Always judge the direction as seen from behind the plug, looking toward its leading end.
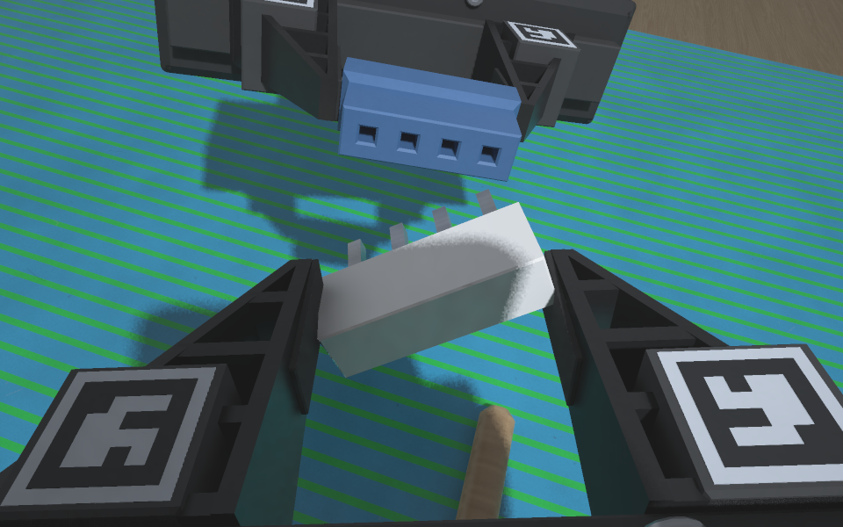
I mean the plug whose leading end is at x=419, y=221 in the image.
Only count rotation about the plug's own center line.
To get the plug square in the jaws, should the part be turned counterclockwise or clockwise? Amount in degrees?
clockwise, 19 degrees
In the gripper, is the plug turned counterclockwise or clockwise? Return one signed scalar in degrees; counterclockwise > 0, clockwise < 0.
19
